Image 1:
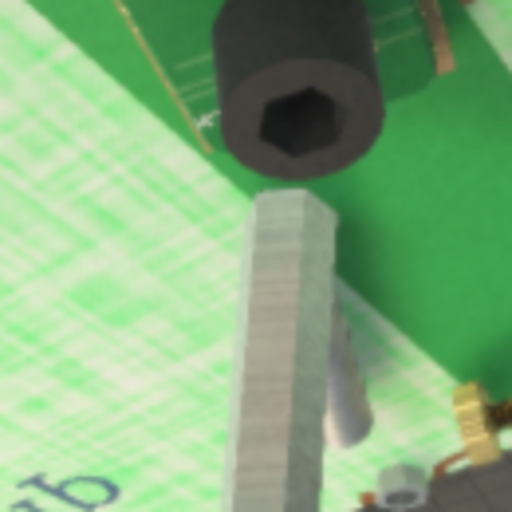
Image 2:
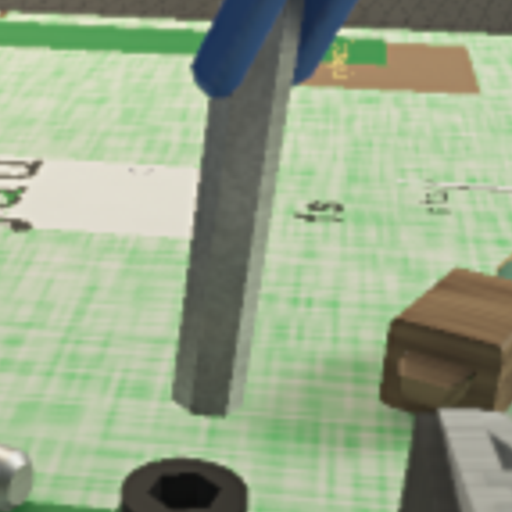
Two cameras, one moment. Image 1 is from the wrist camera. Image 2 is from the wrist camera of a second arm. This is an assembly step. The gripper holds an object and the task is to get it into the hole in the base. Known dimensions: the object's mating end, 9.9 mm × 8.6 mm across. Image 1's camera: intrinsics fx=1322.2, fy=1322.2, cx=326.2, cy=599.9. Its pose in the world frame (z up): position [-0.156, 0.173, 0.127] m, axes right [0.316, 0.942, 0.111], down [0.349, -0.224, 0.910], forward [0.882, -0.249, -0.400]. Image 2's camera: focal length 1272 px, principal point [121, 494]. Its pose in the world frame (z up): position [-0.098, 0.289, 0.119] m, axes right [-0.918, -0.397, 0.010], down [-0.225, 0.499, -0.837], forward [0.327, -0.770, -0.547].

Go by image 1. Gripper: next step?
Swing the object's rear end 9° right, pivoting on its tip. Turn it 8° counterclockwise, as seen from its rear end. Shift the object 2.6 mm right and 1.1 mm away from the camera. Then slide it straight in.
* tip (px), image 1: [290, 213]
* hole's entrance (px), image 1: [303, 123]
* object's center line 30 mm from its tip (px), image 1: [273, 464]
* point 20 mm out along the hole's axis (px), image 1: [323, 270]
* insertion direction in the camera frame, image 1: [-0.11, -0.91, 0.40]
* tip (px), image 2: [206, 406]
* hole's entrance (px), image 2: [184, 490]
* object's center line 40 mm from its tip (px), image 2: [248, 105]
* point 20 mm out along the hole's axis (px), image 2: [190, 364]
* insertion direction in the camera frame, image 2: [-0.01, 0.84, 0.55]
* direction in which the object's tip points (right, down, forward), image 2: [-0.10, 0.90, 0.43]
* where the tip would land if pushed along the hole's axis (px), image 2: [201, 485]
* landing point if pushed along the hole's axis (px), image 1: [278, 118]

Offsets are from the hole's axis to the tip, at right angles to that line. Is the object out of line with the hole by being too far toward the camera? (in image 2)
No

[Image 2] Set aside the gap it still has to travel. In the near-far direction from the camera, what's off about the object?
It's too far from the camera.
